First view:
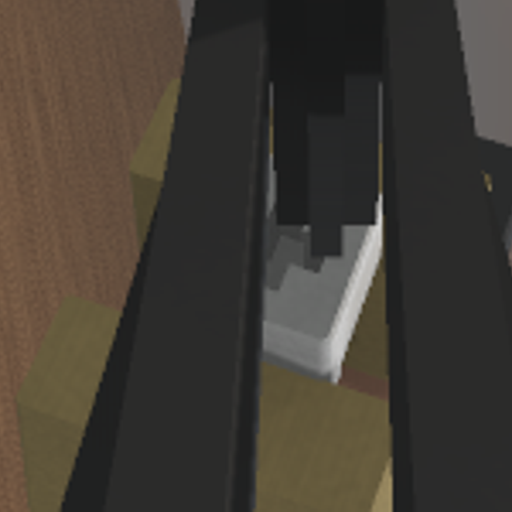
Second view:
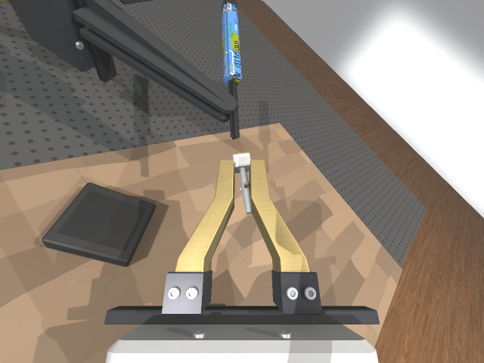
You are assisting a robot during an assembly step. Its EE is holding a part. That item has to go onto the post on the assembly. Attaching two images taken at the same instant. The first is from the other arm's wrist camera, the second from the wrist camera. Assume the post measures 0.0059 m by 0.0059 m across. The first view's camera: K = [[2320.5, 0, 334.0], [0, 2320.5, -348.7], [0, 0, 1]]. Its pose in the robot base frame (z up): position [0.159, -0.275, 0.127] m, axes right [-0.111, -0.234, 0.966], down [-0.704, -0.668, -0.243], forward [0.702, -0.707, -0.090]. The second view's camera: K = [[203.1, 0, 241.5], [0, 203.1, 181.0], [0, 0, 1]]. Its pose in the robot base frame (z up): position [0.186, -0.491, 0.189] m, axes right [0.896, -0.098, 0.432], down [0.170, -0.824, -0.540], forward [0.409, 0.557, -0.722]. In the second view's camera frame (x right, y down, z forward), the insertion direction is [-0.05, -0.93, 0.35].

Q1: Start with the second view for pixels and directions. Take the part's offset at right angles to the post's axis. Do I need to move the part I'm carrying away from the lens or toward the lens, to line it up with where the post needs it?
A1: I need to move it toward the lens.
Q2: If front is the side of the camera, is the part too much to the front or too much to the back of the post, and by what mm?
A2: Too much to the back, 4.5 mm.
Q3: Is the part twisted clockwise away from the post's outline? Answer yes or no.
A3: No
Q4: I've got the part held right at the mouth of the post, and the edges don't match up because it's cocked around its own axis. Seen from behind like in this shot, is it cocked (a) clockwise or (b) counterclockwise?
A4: b
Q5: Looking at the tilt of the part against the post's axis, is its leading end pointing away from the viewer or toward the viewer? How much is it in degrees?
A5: 2° toward
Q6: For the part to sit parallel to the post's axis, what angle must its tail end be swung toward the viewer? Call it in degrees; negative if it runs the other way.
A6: 2
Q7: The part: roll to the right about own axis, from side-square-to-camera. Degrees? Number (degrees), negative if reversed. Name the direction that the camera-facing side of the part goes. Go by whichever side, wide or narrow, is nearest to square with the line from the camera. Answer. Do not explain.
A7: 4
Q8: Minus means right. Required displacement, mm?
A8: 3.2 mm
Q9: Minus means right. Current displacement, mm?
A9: -3.2 mm
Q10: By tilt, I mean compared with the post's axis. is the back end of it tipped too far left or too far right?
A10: right
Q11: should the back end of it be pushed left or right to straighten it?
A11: left
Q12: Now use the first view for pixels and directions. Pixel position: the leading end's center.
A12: (278, 240)
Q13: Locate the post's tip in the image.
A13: (326, 217)
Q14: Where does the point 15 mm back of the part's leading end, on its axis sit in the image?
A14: (282, 325)
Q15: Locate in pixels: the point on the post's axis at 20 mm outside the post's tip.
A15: (327, 364)
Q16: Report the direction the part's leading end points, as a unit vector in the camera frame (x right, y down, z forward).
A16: [0.00, -0.59, -0.81]
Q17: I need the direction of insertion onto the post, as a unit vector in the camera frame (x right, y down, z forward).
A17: [0.00, -0.66, -0.75]
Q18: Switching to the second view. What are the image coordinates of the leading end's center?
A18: (240, 157)
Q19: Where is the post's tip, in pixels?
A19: (235, 137)
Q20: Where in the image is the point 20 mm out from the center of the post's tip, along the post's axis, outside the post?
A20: (236, 165)
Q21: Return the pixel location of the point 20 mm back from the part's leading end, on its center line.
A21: (245, 186)
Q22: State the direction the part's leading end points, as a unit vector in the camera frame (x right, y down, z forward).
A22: [-0.13, -0.94, 0.32]
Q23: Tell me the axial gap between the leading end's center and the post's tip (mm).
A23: 11.8
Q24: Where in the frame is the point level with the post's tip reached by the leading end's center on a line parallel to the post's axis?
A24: (240, 141)
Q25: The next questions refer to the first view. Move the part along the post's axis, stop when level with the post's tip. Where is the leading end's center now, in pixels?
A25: (275, 147)
